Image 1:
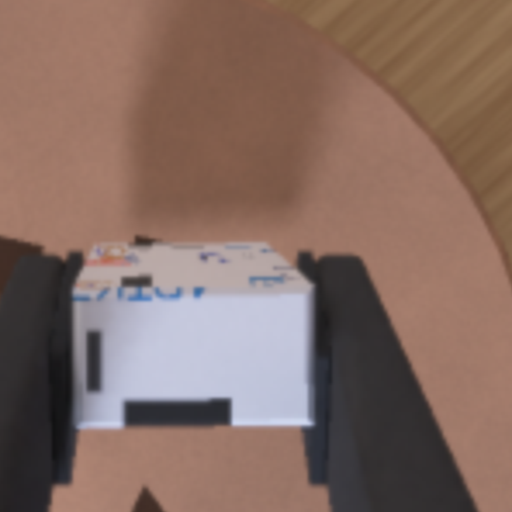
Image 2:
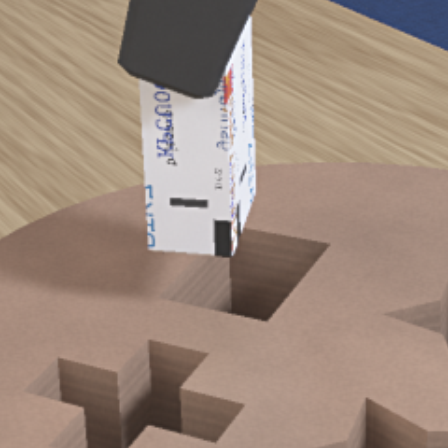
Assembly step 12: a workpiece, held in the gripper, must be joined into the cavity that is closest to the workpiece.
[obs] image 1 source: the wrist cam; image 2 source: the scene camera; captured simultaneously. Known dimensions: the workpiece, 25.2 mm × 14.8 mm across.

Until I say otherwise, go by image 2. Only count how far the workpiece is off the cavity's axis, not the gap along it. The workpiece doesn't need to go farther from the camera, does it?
Yes, it does.
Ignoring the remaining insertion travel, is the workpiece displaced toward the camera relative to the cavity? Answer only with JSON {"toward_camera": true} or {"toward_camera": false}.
{"toward_camera": true}
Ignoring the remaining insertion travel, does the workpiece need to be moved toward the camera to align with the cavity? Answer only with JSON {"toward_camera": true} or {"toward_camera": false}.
{"toward_camera": false}
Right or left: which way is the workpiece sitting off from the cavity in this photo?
left
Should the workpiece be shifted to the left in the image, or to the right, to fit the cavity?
It should be shifted to the right.
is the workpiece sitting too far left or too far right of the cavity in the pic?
too far left
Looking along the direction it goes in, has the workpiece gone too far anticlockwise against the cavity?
Yes
